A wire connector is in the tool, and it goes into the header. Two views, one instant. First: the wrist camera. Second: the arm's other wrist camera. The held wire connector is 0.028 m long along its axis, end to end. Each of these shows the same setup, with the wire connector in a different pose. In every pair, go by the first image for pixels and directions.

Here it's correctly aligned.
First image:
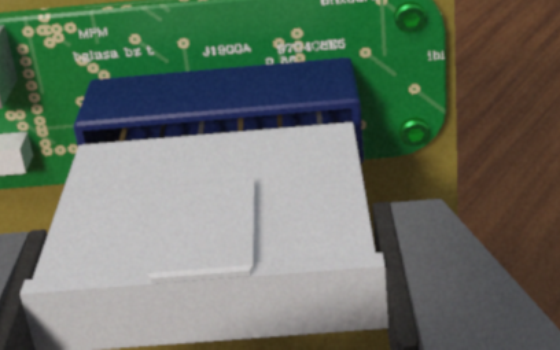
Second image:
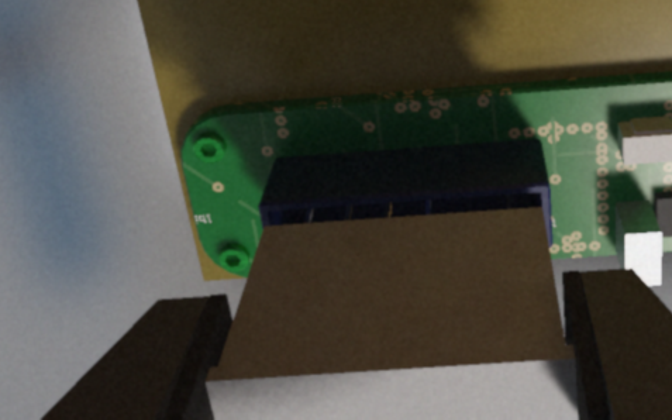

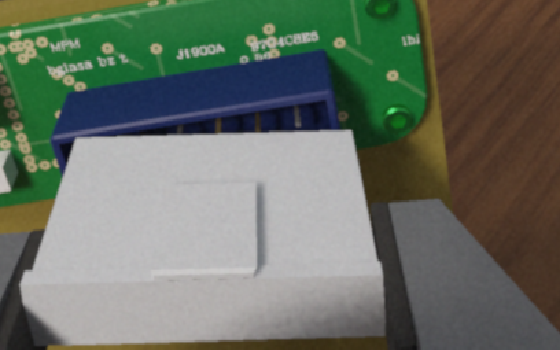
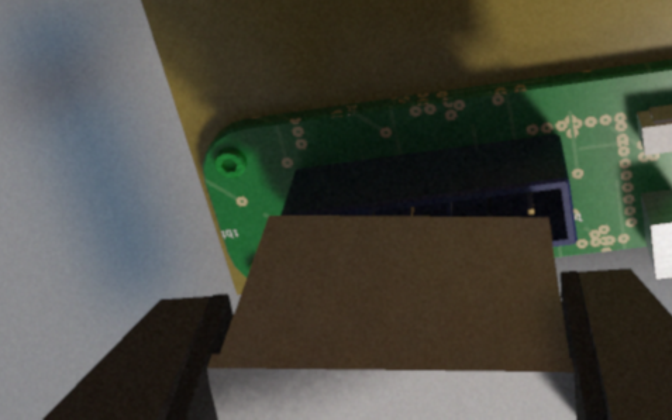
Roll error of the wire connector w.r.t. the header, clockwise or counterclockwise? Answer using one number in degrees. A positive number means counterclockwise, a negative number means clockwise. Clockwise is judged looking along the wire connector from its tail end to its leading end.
-9
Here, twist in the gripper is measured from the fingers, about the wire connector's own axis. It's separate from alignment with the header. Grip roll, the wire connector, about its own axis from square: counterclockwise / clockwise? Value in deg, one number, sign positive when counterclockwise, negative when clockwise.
-5
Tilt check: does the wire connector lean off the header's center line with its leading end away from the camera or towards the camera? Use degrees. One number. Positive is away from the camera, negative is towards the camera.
0
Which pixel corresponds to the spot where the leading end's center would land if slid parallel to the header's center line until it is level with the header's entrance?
[215, 148]

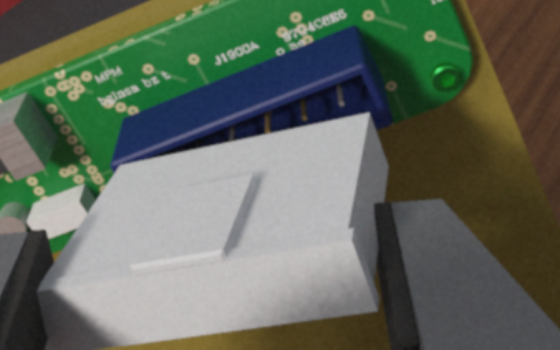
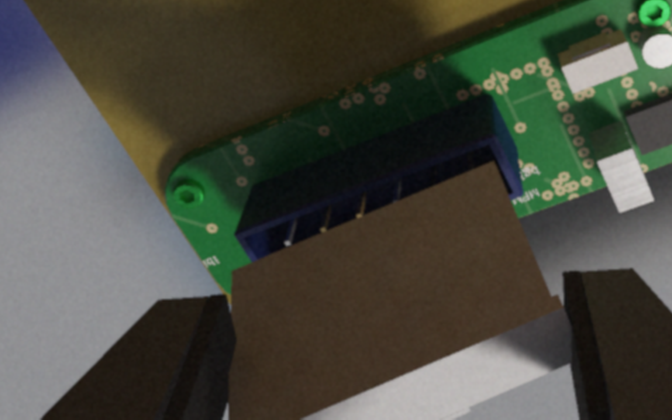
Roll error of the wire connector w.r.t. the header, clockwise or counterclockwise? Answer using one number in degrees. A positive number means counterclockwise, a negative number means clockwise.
-4
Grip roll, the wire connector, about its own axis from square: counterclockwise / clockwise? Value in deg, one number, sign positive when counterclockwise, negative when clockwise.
+14
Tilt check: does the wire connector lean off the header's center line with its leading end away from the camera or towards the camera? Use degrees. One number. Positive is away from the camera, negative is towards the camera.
+4
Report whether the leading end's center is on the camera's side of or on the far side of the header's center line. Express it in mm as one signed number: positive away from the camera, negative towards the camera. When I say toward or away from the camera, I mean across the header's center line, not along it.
0
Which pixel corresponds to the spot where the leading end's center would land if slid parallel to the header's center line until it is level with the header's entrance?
[249, 145]

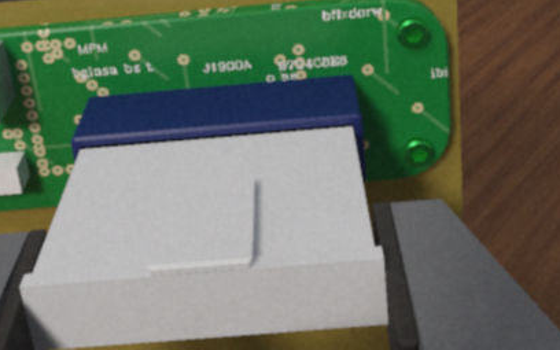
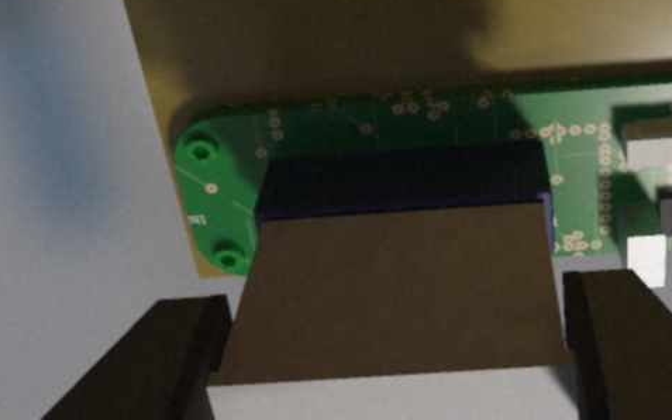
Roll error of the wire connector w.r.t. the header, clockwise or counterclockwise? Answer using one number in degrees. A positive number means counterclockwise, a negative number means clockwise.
0
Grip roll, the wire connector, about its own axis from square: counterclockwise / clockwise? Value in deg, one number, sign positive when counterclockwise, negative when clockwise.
0
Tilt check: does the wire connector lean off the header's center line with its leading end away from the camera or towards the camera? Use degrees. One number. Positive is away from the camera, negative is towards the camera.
0
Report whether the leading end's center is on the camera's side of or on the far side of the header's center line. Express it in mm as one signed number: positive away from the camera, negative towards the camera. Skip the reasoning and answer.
0
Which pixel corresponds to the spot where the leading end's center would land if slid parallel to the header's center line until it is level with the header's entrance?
[219, 161]

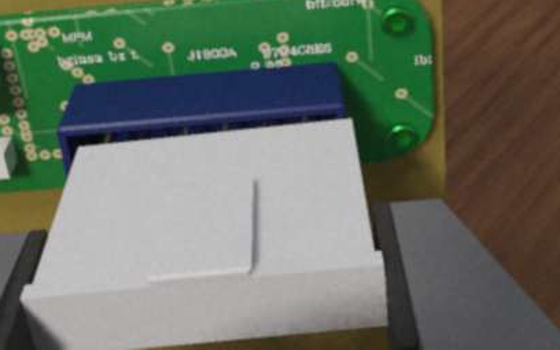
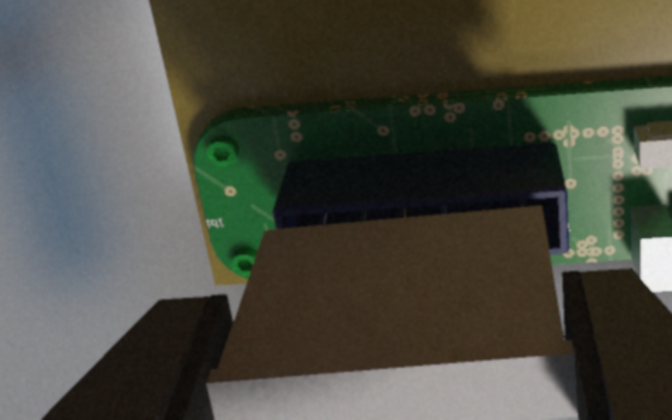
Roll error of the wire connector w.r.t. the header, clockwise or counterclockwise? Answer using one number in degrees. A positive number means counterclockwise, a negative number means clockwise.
+1
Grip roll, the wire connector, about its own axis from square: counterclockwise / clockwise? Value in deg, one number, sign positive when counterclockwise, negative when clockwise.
+1
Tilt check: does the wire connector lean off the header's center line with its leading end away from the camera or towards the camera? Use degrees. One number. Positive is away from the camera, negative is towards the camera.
-1
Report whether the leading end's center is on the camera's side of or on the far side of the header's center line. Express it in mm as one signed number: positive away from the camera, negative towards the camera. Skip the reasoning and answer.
-1
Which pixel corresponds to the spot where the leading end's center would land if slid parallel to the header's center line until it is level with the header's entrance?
[218, 148]
